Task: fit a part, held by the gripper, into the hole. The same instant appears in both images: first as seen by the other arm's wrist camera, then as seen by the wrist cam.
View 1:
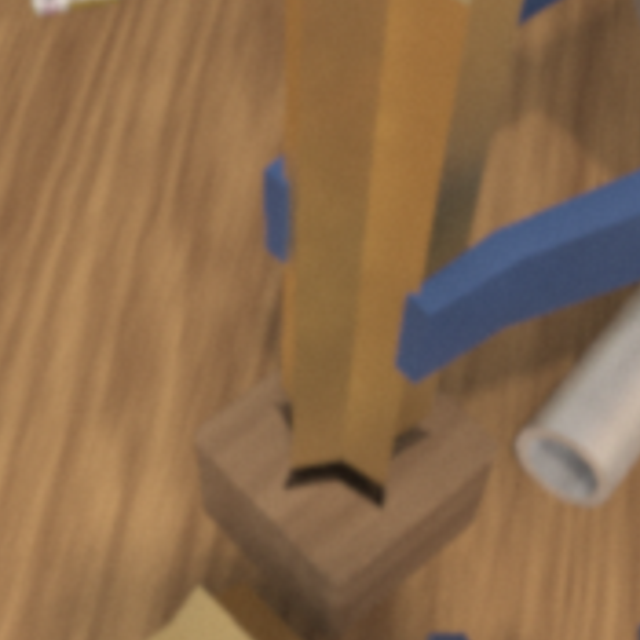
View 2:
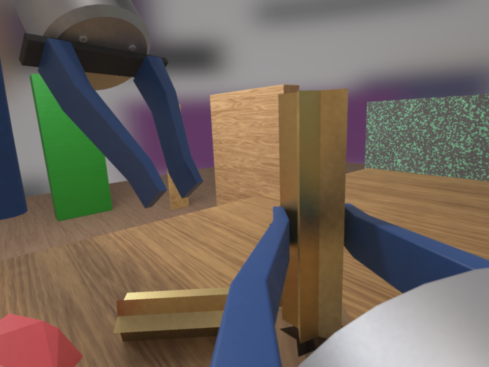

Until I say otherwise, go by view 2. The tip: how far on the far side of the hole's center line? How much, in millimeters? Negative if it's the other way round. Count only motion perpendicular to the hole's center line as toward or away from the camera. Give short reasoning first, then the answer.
View 2: tip at [313, 324], hole at [313, 334]
View 1: tip at [350, 421], hole at [346, 440]
Let g be the gap along the axis, d the offset away from view 2's camera, and s the offset to the right in view 2
s ≈ 0.2 mm
In view 2 it looks 5.1 mm out along the axis: 0.79 g + 0.62 d = 5.1
In view 1 it looks 4.0 mm out along the axis: 0.51 g - 0.49 d + 0.71 s = 4.0
Solving: g = 7.0 mm, d = -0.6 mm
Answer: -0.6
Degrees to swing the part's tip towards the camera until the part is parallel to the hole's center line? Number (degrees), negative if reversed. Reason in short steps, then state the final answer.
If it were straight, the part would be seen about 53° from end-on
It's seen about 53° from end-on
Its top leans 53 - 53 = 0°
Answer: 0
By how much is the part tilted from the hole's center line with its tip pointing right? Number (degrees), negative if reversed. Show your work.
Tip at [313, 324]
50 mm back along its center line: [314, 235]
If it were straight, that would be at [314, 235]
The difference has a component of 0.0 px right
At about 2.07 px/mm, that's 0.0 / 2.07 = 0.0 mm
Its top leans asin(0.0 / 50) = 0° that way
Answer: 0
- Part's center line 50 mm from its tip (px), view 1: [367, 272]
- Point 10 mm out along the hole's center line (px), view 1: [349, 416]
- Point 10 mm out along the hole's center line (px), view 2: [313, 318]
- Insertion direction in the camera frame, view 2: [0.04, 0.98, 0.21]
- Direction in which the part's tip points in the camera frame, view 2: [0.04, 0.98, 0.21]
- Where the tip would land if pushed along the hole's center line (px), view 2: [313, 335]
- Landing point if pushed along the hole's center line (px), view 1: [349, 438]
